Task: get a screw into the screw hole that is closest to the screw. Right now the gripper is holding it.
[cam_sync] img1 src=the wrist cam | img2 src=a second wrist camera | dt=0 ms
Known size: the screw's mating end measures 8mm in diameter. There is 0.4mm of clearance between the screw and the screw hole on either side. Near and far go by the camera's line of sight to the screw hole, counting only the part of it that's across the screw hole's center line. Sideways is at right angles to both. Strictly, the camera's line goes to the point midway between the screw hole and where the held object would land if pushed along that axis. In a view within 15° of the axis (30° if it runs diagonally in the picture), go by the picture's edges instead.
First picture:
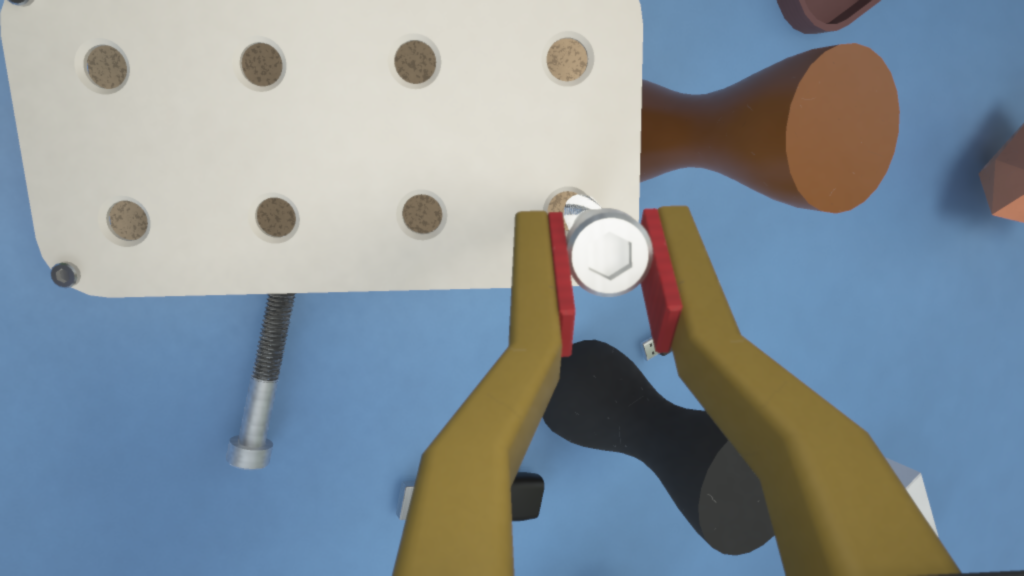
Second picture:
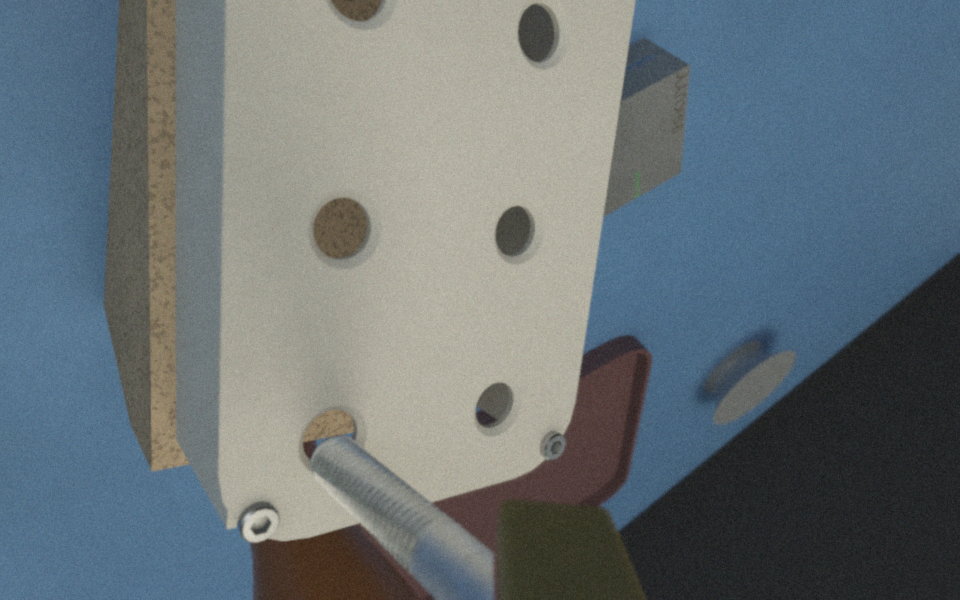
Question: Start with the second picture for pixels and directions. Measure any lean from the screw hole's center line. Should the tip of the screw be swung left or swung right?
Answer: It should be swung right.

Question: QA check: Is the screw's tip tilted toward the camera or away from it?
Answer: The tip is tilted 2° away from the camera.

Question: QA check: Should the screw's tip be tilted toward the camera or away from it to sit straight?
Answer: The tip should be tilted 2° toward the camera.

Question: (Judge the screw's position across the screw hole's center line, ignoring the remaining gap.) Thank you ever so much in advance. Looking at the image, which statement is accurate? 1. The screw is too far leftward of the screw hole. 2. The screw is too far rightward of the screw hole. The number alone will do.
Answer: 1

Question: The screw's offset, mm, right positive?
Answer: -2 mm

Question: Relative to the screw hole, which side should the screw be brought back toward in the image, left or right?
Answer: Right

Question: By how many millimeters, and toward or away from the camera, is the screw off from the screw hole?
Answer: 2 mm away from the camera.
